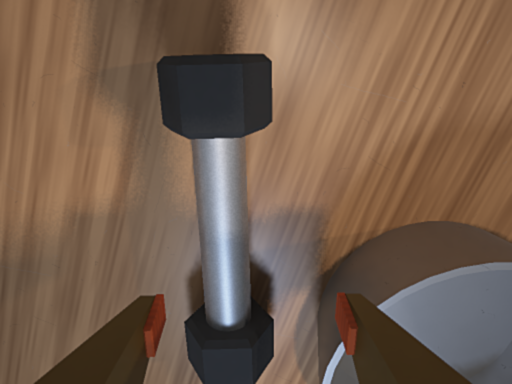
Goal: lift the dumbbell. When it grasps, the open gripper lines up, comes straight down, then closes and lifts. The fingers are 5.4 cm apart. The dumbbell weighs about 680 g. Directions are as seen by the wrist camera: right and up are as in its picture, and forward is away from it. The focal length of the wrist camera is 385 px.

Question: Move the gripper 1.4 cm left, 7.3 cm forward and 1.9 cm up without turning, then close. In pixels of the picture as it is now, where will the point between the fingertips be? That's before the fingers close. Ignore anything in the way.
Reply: [224, 225]

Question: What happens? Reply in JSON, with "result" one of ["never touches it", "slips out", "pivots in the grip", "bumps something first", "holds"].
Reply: {"result": "holds"}

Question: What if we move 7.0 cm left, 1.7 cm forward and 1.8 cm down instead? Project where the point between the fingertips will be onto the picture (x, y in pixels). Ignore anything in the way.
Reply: [57, 340]

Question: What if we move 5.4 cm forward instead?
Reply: [252, 270]

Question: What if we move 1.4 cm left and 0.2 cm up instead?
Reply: [207, 299]

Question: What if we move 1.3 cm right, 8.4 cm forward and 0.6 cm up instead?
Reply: [277, 248]
